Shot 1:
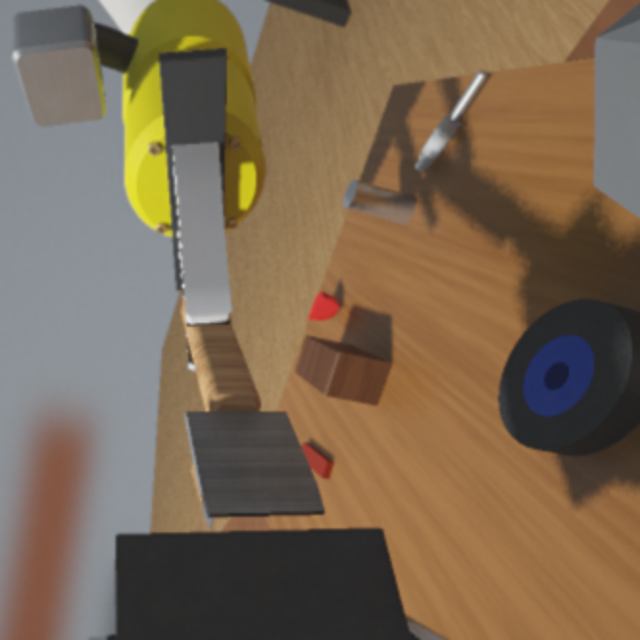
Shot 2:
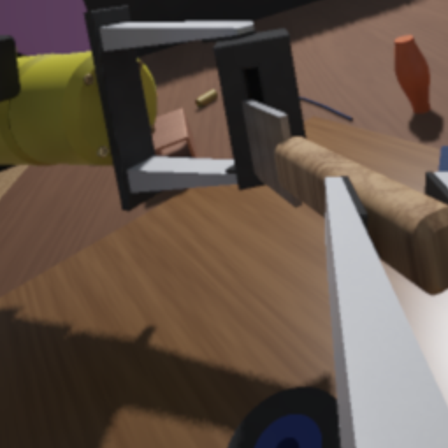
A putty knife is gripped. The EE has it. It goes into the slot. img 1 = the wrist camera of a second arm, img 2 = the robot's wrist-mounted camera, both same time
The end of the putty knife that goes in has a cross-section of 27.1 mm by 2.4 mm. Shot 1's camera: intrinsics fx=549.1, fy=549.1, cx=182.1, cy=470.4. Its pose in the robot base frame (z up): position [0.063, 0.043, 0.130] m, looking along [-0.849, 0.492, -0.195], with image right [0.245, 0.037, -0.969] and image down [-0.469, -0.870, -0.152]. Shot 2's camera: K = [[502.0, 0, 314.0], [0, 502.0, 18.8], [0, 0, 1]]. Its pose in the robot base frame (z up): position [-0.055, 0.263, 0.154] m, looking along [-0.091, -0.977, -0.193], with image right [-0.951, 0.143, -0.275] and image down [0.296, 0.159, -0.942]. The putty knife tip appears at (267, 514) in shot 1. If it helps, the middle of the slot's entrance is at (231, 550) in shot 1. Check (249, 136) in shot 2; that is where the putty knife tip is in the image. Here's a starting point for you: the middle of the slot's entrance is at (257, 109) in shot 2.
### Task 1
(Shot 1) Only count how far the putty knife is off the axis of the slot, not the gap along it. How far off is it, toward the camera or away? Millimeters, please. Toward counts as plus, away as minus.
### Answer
+1.8 mm
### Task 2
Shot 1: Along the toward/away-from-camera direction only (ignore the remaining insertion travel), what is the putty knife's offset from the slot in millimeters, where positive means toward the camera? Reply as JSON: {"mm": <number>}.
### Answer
{"mm": 1.8}
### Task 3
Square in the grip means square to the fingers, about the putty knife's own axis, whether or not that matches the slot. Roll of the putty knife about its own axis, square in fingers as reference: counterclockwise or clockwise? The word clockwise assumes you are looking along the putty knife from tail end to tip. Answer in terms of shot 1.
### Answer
counterclockwise
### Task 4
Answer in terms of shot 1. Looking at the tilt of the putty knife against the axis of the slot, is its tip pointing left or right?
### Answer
right
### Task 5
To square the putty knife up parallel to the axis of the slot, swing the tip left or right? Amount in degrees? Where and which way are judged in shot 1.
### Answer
left, 6°
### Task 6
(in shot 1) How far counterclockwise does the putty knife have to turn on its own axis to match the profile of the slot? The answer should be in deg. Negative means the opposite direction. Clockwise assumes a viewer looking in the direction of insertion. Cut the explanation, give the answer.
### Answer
0
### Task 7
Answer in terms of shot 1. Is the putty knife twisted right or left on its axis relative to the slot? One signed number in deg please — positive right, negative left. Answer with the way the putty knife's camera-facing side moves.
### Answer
0
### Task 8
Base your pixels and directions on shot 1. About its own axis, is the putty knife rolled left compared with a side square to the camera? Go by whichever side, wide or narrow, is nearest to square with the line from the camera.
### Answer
no
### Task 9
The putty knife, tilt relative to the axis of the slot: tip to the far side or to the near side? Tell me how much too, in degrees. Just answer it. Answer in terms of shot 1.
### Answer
near side, 19°
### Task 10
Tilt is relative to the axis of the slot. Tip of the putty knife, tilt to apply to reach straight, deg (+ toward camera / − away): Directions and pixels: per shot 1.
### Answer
-19°
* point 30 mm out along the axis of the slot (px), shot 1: (217, 431)
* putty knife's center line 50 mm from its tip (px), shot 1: (227, 386)
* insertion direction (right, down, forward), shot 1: [0.07, 0.88, -0.47]
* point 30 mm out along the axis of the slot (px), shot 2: (257, 131)
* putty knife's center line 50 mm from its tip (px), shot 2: (311, 173)
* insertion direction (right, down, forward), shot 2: [-0.11, -0.05, 0.99]
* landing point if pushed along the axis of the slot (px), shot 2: (250, 131)
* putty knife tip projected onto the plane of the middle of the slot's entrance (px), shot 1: (271, 542)
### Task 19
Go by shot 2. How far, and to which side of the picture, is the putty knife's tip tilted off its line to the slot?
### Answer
20° to the left
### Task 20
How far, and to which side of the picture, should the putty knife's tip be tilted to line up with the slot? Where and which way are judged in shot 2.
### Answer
20° to the right
